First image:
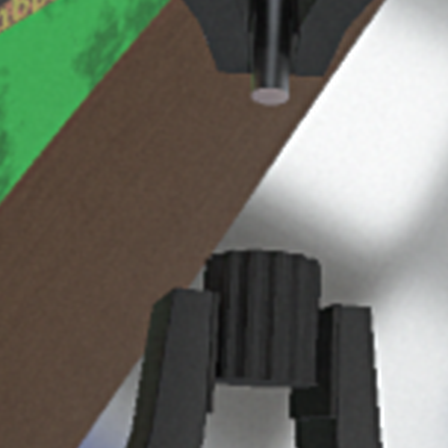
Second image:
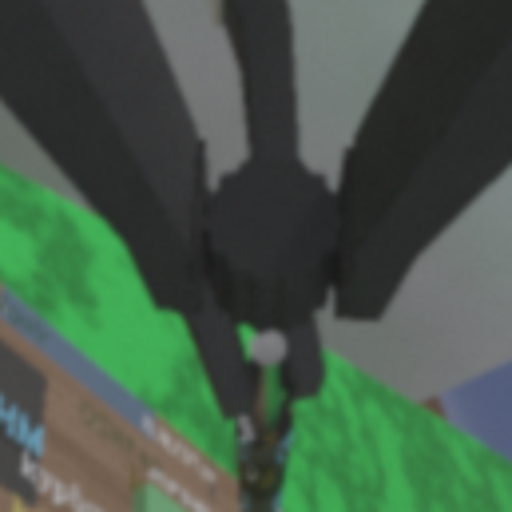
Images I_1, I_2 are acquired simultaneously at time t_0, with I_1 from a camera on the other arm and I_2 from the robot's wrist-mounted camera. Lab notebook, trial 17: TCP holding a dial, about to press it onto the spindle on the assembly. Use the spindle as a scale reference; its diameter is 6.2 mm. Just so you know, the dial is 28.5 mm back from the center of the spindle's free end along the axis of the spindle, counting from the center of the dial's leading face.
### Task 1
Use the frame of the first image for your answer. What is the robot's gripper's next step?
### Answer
It's lined up and straight, so push it straight on.
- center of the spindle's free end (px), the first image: x=270, y=96
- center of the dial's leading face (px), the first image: x=262, y=263
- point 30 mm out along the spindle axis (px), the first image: x=262, y=273
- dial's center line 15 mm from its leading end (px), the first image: x=258, y=360
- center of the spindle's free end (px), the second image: x=267, y=347
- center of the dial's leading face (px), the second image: x=270, y=277
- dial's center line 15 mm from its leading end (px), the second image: x=272, y=229
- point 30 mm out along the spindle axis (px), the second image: x=271, y=272
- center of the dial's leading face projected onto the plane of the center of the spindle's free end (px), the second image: x=267, y=347
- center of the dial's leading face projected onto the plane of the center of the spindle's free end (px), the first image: x=269, y=96
